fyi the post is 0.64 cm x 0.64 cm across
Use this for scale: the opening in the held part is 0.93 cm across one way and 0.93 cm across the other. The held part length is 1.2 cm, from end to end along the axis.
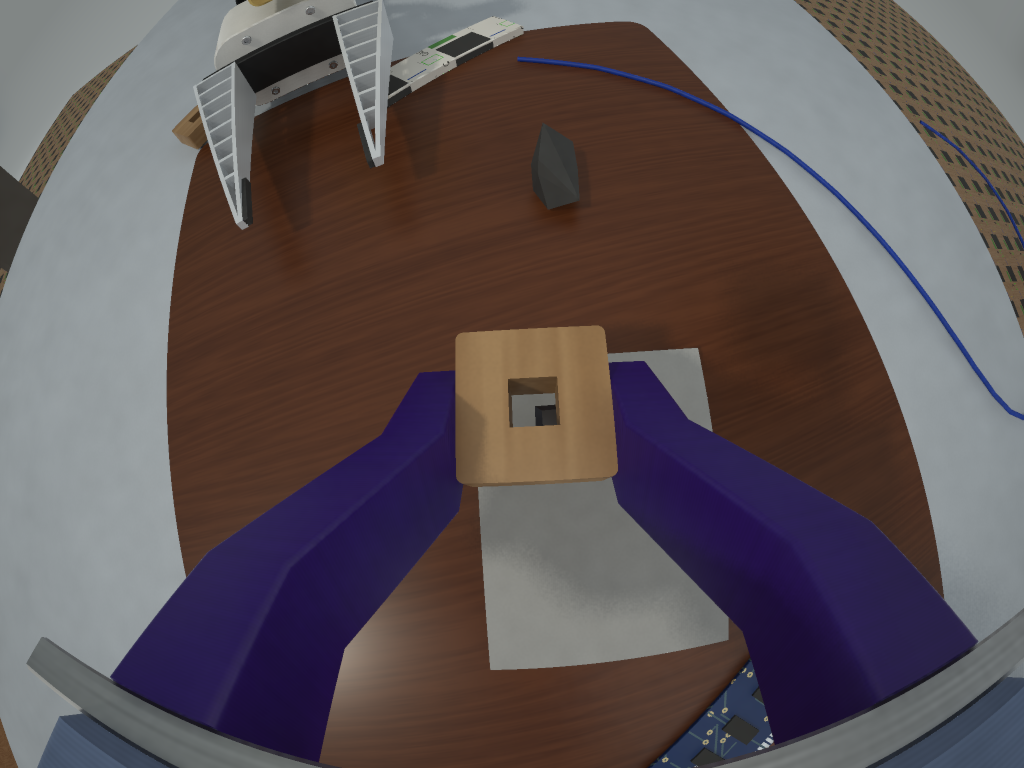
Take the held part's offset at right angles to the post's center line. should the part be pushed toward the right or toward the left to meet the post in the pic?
toward the right

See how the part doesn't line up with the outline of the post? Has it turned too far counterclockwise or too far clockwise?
clockwise

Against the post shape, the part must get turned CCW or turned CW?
CCW

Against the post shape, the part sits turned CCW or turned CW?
CW
